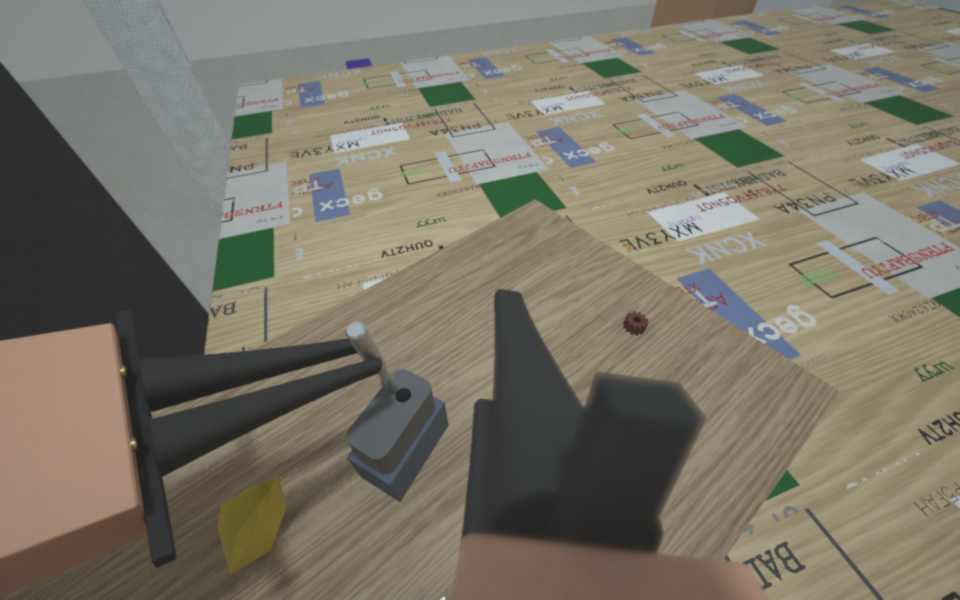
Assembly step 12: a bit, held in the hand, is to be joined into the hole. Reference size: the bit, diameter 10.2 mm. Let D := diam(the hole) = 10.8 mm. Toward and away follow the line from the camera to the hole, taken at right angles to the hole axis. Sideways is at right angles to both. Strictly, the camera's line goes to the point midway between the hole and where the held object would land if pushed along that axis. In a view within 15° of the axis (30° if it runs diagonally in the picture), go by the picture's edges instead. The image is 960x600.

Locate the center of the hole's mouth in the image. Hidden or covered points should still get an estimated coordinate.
[403, 395]
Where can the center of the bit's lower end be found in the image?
[391, 388]
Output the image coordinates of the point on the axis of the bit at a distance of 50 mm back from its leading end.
[371, 356]
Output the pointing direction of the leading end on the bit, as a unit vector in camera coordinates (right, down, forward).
[0.04, 0.55, 0.84]
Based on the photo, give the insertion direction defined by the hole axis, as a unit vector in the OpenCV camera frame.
[0.02, 0.66, 0.75]
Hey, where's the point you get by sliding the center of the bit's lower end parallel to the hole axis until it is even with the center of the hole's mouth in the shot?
[391, 389]
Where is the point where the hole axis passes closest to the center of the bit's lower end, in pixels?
[402, 394]
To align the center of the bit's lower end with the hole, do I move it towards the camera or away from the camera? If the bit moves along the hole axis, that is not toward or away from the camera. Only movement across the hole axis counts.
towards
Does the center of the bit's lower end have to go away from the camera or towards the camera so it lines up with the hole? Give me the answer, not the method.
towards
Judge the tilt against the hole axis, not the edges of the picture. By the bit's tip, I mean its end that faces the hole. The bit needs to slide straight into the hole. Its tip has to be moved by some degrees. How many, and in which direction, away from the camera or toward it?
7 degrees, toward the camera.
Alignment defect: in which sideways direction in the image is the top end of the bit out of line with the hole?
Left
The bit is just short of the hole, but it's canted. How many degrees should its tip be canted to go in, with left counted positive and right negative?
+4°
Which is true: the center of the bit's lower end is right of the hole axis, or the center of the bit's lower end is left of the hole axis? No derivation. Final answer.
left
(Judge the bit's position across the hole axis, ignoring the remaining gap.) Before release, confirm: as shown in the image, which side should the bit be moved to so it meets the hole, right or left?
Right
